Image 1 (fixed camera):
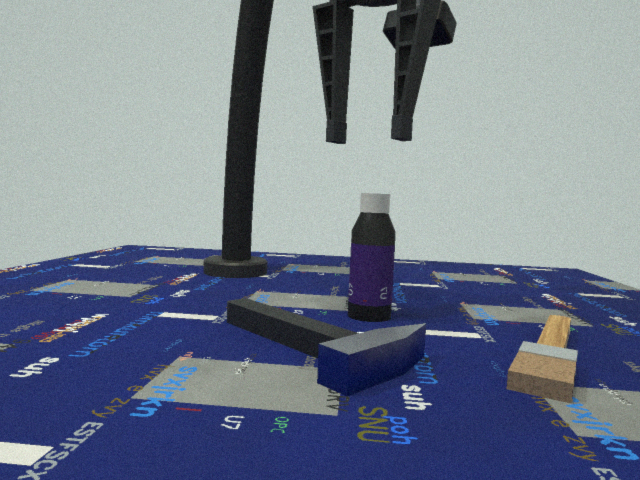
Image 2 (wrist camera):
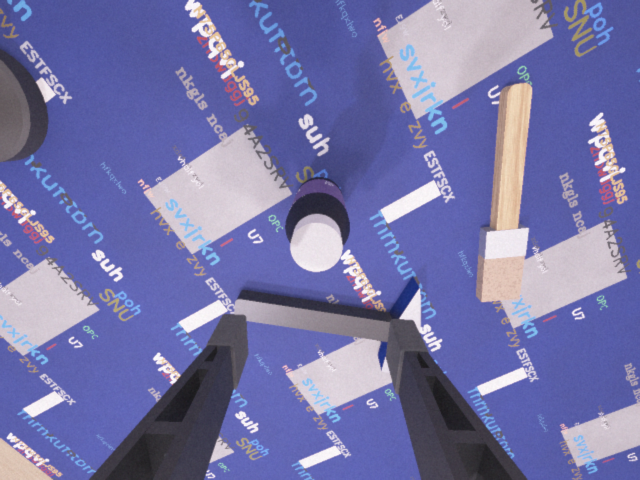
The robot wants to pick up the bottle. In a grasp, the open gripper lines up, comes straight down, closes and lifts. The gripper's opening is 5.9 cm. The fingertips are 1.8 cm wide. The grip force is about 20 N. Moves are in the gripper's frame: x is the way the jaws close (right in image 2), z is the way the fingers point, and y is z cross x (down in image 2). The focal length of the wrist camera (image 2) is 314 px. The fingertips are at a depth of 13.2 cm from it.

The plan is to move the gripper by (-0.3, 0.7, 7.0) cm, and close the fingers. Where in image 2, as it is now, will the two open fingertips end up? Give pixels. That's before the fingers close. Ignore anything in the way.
(269, 276) and (361, 279)

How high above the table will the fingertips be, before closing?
9.5 cm

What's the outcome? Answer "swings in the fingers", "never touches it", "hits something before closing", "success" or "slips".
never touches it
